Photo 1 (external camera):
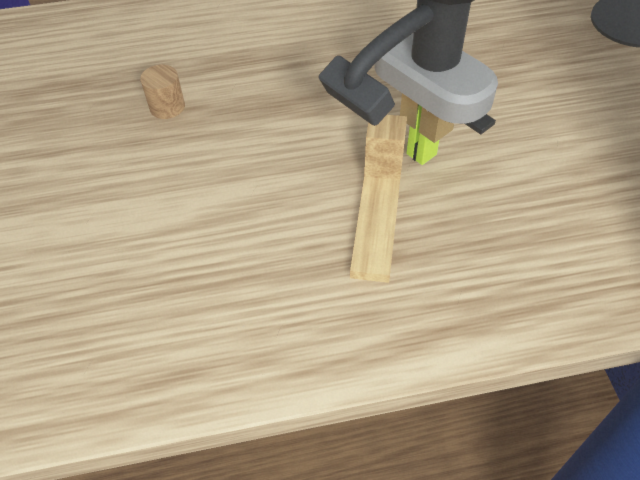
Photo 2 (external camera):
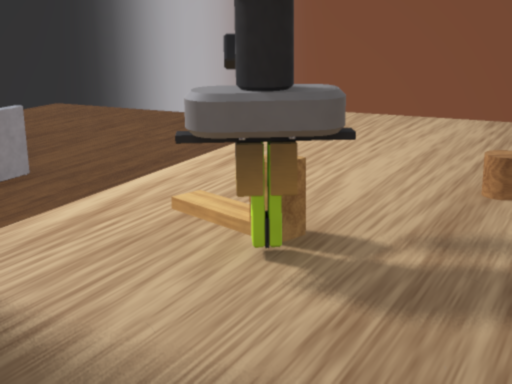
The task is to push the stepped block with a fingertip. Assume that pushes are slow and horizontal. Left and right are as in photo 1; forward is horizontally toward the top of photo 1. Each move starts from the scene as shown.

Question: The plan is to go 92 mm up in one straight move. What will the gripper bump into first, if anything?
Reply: Nothing

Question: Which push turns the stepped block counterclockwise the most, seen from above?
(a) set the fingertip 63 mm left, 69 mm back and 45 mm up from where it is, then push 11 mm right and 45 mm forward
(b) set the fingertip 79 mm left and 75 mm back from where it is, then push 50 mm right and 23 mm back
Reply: (b)

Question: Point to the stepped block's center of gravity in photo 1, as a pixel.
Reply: [381, 180]

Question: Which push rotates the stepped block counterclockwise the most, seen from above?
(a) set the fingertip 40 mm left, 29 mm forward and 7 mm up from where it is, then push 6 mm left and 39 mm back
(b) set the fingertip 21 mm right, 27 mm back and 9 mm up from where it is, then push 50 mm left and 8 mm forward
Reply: (b)

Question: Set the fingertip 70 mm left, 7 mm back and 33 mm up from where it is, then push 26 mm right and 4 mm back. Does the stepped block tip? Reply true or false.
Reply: false

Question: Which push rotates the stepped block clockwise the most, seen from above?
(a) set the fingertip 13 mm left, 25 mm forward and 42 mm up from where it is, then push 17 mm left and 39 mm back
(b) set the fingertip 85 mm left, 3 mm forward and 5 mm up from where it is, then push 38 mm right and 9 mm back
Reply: (b)

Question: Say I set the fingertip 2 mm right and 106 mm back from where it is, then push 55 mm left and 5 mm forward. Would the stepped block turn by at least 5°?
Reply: Yes.

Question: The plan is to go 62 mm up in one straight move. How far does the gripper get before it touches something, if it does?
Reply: All the way

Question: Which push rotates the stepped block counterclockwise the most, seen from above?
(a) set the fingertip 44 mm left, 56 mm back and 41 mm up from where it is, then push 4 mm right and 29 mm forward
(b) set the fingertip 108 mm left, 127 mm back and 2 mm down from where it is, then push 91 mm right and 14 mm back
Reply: (b)
